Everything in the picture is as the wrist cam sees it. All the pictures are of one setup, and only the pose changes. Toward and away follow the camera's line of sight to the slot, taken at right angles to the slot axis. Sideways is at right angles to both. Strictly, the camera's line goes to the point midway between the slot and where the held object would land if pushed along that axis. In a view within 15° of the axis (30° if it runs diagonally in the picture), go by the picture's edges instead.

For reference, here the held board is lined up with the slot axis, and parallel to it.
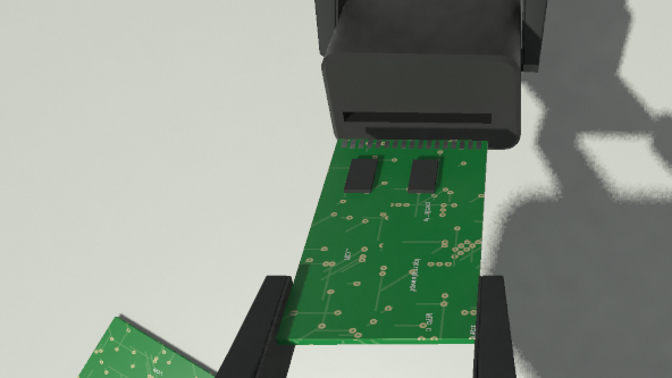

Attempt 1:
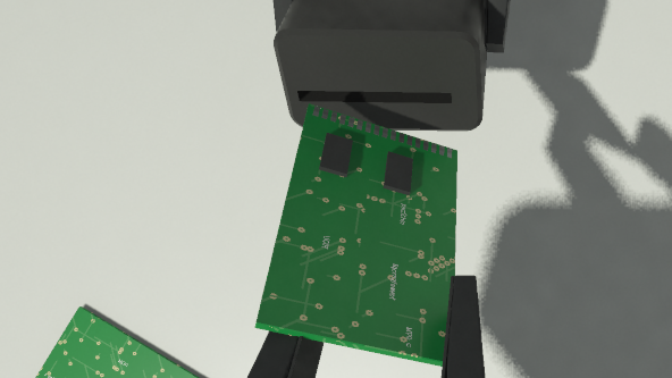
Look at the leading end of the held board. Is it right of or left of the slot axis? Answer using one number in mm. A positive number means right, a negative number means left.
4
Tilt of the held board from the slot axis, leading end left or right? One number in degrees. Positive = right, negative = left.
-4
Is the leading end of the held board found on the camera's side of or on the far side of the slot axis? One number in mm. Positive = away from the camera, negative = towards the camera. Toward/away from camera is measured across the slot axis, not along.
2
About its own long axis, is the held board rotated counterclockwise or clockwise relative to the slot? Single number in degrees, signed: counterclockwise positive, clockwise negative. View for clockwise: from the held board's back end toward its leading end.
-23
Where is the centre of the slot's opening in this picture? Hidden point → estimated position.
(375, 97)
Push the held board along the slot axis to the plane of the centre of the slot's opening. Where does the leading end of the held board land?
(390, 107)
